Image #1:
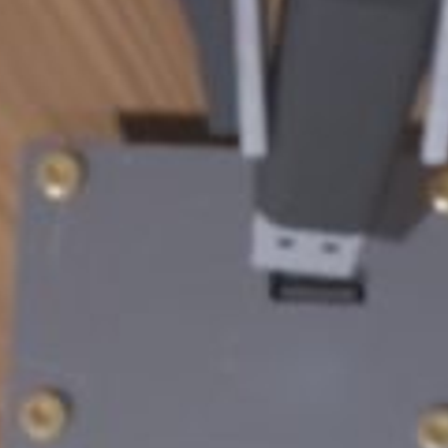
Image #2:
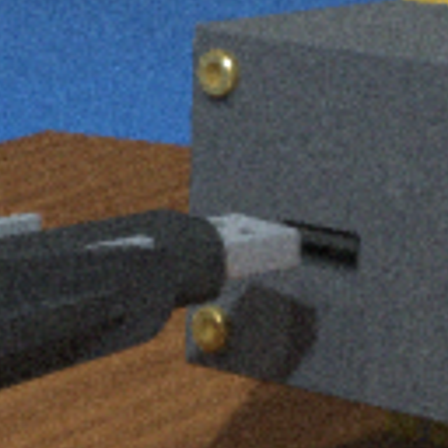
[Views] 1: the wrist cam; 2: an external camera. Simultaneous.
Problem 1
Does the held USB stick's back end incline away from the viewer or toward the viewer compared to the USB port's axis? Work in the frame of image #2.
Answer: Away

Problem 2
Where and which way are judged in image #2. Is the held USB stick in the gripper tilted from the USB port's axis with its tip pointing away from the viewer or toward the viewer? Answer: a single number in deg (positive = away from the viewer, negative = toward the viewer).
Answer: -8
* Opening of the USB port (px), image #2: [319, 246]
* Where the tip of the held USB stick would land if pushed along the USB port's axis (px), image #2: [331, 227]

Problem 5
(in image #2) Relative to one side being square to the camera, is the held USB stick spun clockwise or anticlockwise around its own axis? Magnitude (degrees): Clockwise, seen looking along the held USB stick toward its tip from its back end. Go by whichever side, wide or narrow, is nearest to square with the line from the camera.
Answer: Clockwise, 17 degrees
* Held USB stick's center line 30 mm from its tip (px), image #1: [343, 80]
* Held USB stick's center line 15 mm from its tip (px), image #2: [169, 258]
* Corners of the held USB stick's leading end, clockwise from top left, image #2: [235, 212], [300, 229], [300, 266], [235, 249]

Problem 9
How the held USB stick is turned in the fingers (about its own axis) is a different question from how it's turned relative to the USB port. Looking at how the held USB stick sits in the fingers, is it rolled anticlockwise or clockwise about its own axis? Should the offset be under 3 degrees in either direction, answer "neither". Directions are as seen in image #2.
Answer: neither
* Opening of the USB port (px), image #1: [317, 283]

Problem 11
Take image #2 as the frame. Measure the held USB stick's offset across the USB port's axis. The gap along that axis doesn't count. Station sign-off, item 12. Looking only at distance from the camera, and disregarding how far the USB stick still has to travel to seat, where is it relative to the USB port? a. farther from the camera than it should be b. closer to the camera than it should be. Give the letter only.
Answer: b

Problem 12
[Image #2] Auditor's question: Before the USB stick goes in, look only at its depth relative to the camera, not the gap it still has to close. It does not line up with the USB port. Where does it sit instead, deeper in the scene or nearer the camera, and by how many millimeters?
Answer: Nearer the camera, 3 mm
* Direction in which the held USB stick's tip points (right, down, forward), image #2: [0.81, -0.14, 0.57]
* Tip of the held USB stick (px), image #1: [302, 255]
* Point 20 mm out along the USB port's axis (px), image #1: [318, 194]
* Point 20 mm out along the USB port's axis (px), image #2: [208, 268]

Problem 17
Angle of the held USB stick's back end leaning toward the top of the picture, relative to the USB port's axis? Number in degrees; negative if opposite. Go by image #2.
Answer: 0
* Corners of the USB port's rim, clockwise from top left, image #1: [270, 262], [367, 266], [365, 304], [268, 301]
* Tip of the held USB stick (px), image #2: [267, 239]
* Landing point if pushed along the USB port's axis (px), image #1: [302, 303]

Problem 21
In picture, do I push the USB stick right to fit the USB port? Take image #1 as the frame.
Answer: Yes

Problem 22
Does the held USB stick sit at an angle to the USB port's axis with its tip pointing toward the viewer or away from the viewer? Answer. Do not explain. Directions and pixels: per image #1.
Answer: Toward

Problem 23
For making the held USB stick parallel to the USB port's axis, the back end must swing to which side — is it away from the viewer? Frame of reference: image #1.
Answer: No

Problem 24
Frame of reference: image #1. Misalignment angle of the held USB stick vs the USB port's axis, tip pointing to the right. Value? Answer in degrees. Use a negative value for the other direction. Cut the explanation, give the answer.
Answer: -8

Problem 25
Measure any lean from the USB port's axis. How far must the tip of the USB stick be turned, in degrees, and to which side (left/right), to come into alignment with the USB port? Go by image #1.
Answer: 8 degrees, right
